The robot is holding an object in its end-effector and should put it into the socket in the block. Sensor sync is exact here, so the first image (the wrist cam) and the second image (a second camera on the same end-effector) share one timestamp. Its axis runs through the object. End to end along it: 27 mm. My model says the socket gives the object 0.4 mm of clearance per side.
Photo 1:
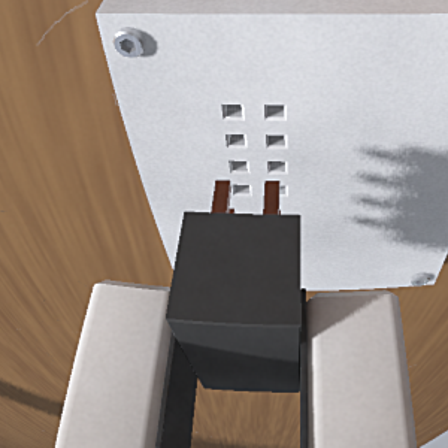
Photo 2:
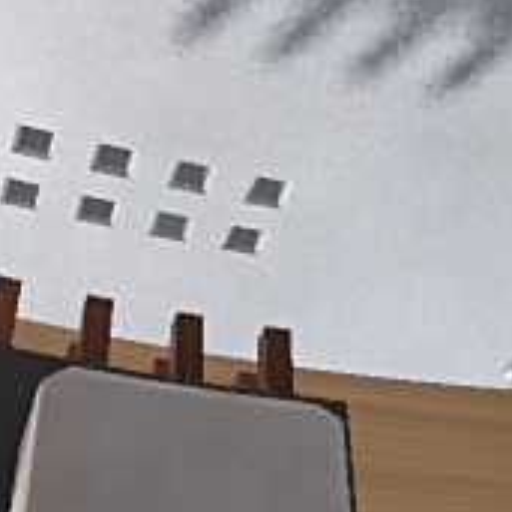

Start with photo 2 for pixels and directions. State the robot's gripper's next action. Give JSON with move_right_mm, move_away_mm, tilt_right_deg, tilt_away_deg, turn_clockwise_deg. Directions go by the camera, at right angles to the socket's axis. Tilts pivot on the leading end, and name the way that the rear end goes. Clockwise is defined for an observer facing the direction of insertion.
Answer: {"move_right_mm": 0.0, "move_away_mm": 0.0, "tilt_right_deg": 0, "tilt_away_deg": 0, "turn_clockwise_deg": 0}
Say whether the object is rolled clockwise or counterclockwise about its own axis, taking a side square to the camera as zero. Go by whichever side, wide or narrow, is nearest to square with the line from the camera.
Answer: Clockwise
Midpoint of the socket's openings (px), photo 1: (257, 155)
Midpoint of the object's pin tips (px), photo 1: (252, 225)
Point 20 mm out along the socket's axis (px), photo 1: (251, 237)
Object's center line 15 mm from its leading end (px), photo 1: (247, 298)
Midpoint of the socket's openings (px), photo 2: (143, 195)
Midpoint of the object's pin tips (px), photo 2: (132, 336)
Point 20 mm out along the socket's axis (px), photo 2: (130, 359)
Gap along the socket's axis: 17 mm
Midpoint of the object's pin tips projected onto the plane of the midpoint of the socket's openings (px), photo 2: (143, 194)
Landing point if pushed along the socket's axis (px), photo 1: (257, 155)
